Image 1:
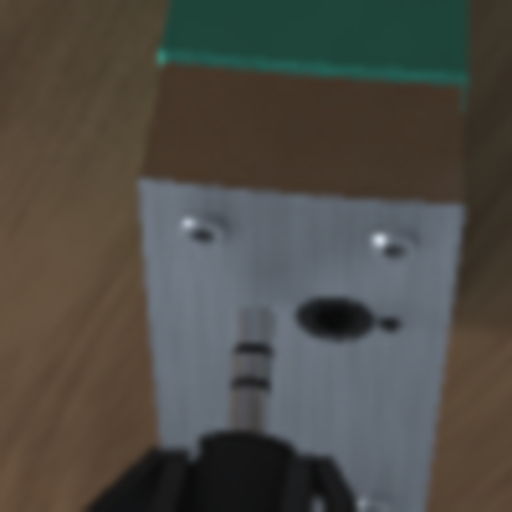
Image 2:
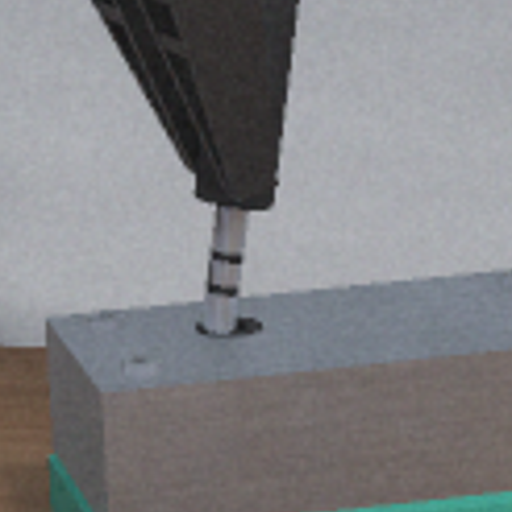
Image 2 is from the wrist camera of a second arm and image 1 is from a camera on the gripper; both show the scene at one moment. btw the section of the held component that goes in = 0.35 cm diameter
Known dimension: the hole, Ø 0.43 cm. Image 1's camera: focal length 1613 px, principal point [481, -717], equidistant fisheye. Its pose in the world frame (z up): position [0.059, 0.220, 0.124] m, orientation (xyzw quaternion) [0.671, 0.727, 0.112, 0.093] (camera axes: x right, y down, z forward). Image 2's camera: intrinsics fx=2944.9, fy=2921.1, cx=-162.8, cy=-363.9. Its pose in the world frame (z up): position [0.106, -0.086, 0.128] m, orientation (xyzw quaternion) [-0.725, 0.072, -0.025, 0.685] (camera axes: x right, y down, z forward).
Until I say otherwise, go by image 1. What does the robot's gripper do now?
Tilt the held component's rear end 11° towards the camera, pivoting on its leading end. Move the held component 7.1 mm right and 2.8 mm away from the camera. Then guide it straight in.
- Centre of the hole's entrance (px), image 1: [335, 319]
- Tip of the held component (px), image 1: [257, 310]
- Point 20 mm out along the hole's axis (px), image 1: [324, 497]
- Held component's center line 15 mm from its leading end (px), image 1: [245, 457]
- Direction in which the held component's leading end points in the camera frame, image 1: [-0.01, -0.46, 0.89]
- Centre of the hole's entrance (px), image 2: [228, 327]
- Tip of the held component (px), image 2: [217, 330]
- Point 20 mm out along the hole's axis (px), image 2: [218, 146]
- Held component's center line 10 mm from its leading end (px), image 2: [228, 237]
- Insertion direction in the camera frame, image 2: [0.06, 1.00, 0.06]
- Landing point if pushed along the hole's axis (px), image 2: [218, 348]
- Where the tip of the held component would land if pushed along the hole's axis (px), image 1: [259, 294]
